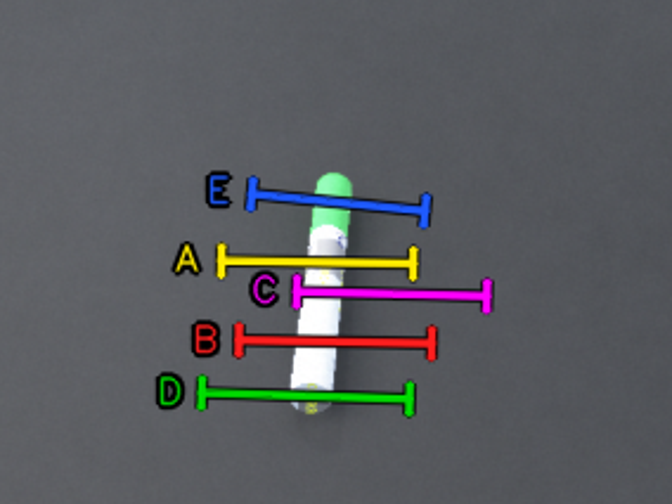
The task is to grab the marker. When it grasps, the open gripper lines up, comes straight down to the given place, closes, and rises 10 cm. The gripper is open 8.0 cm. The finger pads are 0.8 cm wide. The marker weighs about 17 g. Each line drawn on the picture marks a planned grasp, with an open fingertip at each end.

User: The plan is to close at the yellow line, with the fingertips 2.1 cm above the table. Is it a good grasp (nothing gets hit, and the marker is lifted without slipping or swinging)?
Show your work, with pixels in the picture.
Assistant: Open fingertips: [221, 260] and [413, 263]
Way in: clear.
Between the pads: nothing. They close 0.5 cm short of it.
Answer: No
